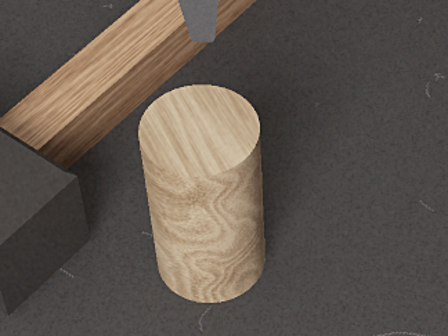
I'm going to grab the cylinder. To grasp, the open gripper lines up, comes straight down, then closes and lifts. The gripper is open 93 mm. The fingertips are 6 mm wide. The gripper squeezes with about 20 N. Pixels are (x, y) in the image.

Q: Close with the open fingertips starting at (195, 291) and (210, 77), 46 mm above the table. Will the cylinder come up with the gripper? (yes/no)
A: yes
